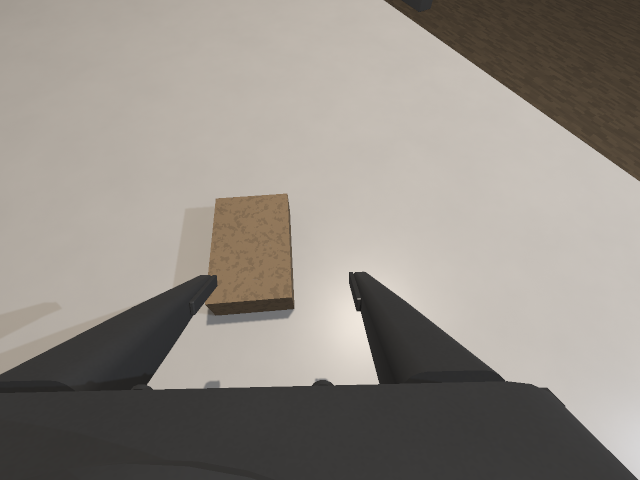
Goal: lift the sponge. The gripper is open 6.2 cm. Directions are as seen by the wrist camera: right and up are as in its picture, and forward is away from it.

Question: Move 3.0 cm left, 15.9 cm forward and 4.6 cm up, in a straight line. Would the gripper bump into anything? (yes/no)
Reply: yes

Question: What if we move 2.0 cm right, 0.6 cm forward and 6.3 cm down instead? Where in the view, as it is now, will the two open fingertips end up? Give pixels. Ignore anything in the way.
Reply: (261, 406) and (388, 403)

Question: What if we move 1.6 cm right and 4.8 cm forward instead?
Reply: (268, 270) and (368, 268)

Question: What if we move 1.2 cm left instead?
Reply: (192, 280) and (323, 277)

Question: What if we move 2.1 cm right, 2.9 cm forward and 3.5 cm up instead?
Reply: (271, 212) and (382, 209)

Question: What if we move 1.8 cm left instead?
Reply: (179, 280) and (310, 277)

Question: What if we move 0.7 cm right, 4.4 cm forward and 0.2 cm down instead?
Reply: (251, 274) and (353, 272)

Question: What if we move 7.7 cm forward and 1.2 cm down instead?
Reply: (252, 283) and (339, 281)

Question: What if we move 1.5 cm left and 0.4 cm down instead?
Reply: (186, 288) and (317, 285)
